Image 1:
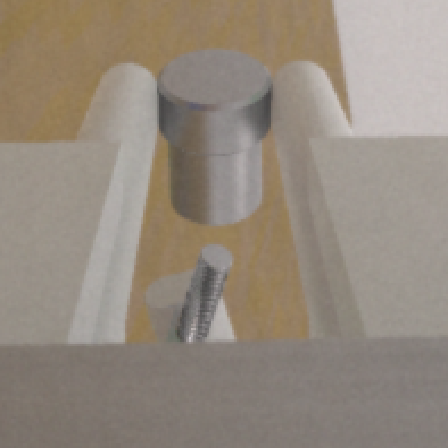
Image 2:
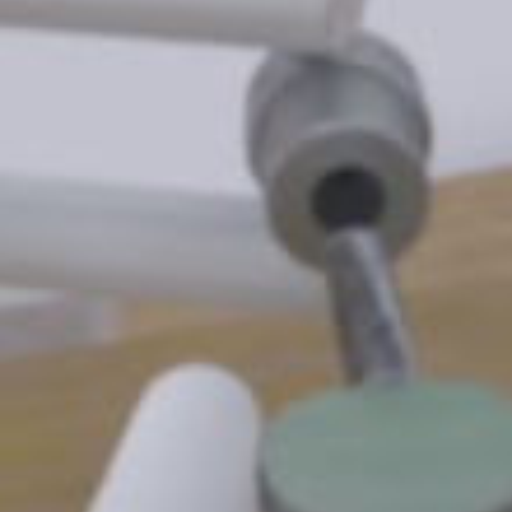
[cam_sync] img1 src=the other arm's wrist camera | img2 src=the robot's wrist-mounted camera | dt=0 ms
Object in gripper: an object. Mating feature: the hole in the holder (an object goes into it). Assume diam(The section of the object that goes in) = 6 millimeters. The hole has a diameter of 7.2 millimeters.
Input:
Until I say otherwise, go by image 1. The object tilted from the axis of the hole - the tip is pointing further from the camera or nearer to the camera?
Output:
nearer

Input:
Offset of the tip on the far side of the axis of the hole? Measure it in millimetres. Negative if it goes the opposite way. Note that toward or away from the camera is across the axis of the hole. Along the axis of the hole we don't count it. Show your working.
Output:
Image 1: tip at (216, 255), hole at (215, 197)
Image 2: tip at (355, 254), hole at (348, 201)
Let g be the gap along the axis, d the offset away from image 1's camera, and s the offset to the right in image 1
s ≈ 0.1 mm
In image 1 it looks 9.7 mm out along the axis: 0.8 g - 0.61 d = 9.7
In image 2 it looks -0.1 mm across the axis (right is positive): 0.99 d + 0.13 s = -0.1
Solving: g = 12.0 mm, d = -0.1 mm
So: -0.1

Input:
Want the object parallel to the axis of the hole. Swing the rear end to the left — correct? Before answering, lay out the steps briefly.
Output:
Tip at (216, 255)
20 mm back along its center line: (189, 336)
If it were straight, that would be at (217, 345)
The difference has a component of 28.1 px to the left
At about 5.58 px/mm, that's 28.1 / 5.58 = 5.0 mm
Its rear end leans asin(5.0 / 20) = 14° that way, so its tip points to the right
So: no
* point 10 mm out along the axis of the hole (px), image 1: (216, 245)
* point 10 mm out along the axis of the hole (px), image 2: (354, 245)
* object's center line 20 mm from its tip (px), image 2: (388, 409)
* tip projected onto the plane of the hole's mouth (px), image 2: (347, 200)
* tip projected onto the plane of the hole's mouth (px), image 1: (216, 197)

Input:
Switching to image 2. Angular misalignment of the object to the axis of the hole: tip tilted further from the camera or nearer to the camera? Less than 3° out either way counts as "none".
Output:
nearer

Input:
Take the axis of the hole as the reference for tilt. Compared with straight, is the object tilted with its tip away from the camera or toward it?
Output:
It's tilted with its tip toward the camera.

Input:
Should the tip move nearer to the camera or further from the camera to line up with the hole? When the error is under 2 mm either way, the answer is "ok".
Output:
ok
